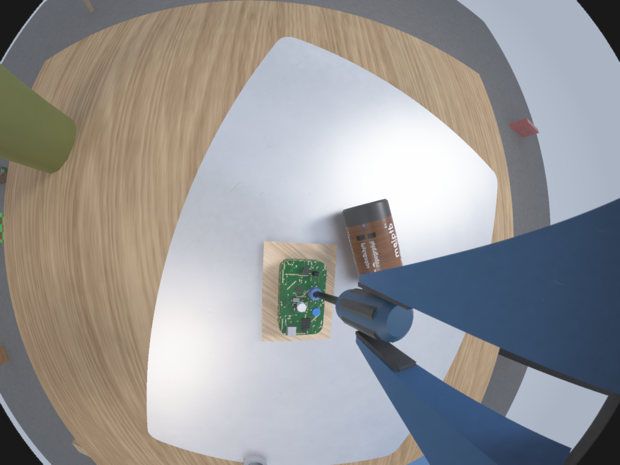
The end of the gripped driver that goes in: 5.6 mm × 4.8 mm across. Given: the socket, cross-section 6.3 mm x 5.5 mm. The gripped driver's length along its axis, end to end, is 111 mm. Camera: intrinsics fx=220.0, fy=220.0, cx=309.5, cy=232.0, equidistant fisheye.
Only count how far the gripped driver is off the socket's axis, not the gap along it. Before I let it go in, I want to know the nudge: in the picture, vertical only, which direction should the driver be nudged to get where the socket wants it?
Down

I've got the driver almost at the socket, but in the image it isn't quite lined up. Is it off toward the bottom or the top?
top

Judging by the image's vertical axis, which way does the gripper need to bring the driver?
Down

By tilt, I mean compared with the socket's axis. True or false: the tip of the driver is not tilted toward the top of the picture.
True

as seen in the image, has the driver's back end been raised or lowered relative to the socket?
it's been raised.
